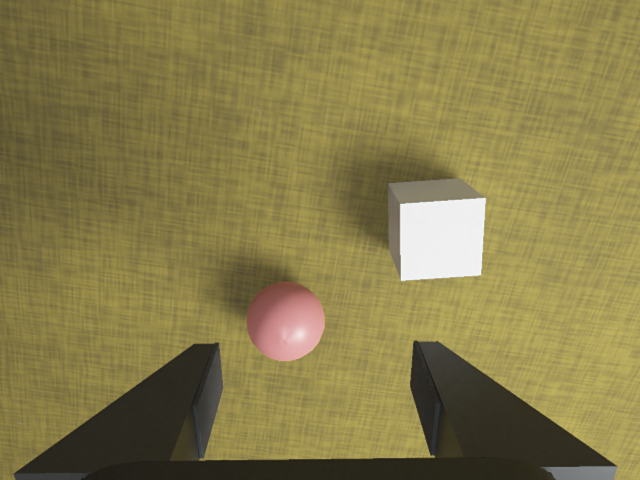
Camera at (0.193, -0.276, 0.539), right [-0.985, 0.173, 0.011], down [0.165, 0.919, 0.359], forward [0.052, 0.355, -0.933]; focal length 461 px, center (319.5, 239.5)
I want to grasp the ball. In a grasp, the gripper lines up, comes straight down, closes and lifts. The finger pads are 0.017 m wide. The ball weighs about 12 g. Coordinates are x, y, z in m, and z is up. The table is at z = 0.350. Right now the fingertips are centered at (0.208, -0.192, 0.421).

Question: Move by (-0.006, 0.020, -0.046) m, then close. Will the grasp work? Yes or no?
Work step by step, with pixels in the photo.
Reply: Open fingertips: (267, 333) and (407, 332)
Their height above the table: 0.025 m
Way in: a finger hits the ball at (264, 341).
Answer: No

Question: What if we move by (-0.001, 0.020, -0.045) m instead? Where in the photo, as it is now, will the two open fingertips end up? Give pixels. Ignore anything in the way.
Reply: (256, 337) and (397, 336)

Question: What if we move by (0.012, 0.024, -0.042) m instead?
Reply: (226, 355) and (368, 354)
